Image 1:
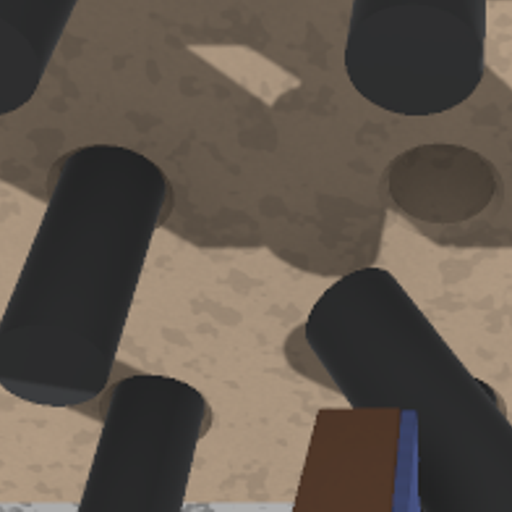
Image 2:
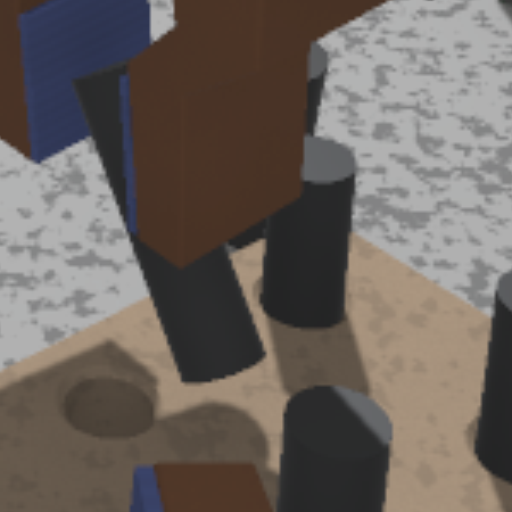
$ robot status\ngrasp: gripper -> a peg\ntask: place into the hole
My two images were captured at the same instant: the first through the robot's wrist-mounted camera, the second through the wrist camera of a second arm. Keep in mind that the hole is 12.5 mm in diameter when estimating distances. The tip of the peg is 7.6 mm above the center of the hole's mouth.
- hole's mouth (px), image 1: (441, 191)
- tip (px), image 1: (352, 311)
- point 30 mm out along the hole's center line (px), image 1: (427, 408)
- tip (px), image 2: (223, 366)
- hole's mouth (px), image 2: (108, 401)
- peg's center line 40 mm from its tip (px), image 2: (119, 87)
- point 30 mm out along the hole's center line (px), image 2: (113, 222)
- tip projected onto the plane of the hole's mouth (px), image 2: (220, 410)
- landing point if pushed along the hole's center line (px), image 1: (358, 261)

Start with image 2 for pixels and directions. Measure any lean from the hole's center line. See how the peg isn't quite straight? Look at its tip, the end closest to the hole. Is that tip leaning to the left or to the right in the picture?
Right

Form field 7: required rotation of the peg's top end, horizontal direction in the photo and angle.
Right, 23°

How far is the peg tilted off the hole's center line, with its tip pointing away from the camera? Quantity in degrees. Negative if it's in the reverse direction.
-26

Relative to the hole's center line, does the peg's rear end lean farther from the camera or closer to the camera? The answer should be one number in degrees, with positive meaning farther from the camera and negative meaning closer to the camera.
26
